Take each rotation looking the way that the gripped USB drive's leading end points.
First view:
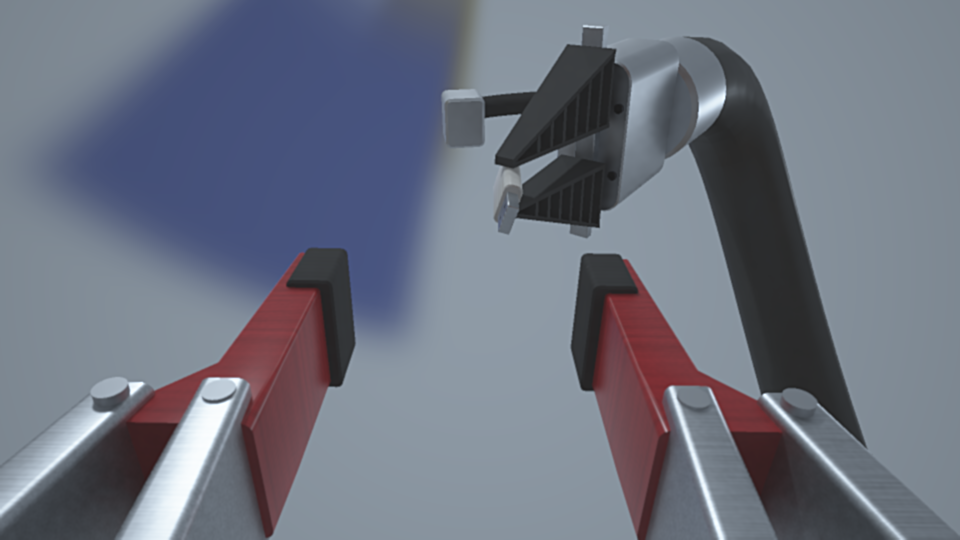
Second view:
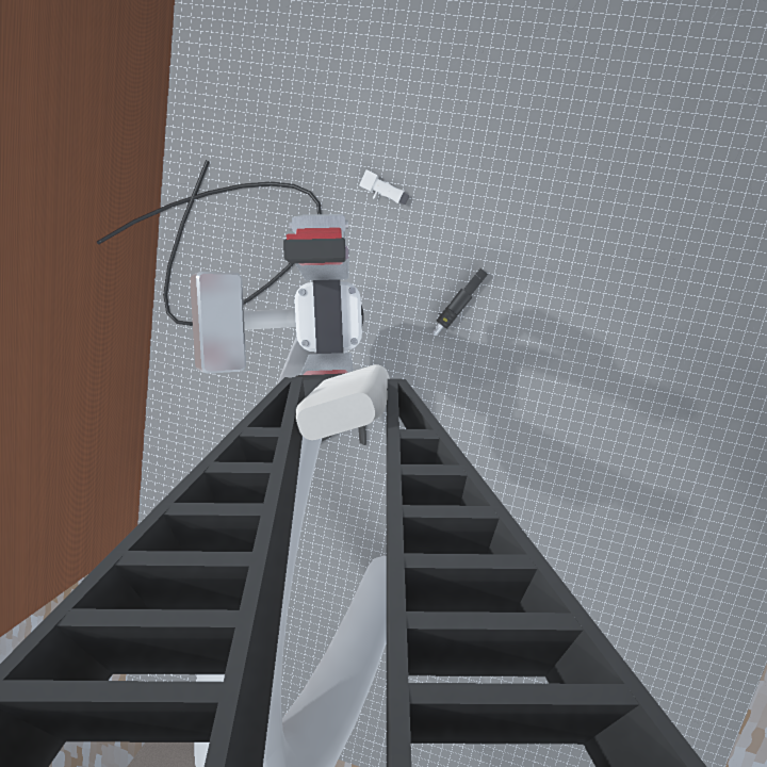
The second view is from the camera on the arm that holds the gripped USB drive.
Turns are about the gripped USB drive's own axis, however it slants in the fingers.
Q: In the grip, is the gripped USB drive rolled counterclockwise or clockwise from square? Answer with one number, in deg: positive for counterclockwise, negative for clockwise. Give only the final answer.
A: +18

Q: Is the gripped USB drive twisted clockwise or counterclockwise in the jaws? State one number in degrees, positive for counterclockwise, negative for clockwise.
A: +18
